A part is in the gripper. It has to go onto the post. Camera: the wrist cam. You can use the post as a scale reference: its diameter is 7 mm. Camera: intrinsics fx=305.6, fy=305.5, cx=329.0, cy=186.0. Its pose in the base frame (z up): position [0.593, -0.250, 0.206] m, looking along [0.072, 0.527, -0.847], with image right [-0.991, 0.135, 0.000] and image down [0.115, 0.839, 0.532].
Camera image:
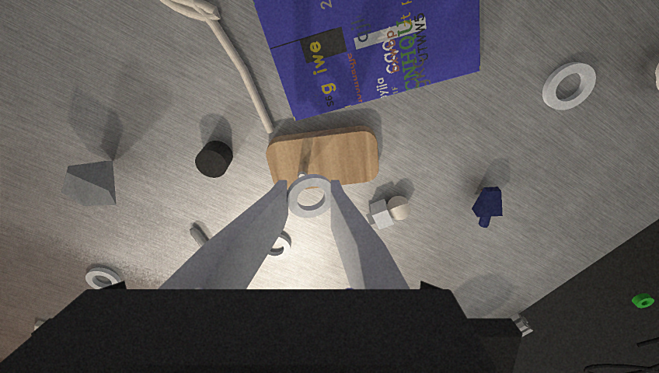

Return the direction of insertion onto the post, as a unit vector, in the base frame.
[0.00, 0.00, -1.00]
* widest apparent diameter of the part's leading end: 48 px
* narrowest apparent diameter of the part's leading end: 38 px

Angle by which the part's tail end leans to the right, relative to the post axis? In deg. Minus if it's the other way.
16

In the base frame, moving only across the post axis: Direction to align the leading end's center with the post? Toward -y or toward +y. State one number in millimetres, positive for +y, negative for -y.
-0.7
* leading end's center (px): (310, 194)
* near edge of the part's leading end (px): (312, 173)

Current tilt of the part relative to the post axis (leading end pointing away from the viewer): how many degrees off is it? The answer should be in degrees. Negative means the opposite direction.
0

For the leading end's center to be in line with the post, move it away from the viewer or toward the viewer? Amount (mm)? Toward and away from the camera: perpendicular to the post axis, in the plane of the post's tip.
1.1 mm away

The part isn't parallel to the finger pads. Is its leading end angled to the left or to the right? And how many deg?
Unclear from this view: somewhere between 39 degrees left and 8 degrees left. I'd look again from closer, or from another side.
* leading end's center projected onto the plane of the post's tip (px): (311, 176)
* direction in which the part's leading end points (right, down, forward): [-0.28, -0.55, 0.79]
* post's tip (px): (302, 176)

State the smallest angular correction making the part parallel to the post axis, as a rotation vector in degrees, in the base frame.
[5, 16, 0]
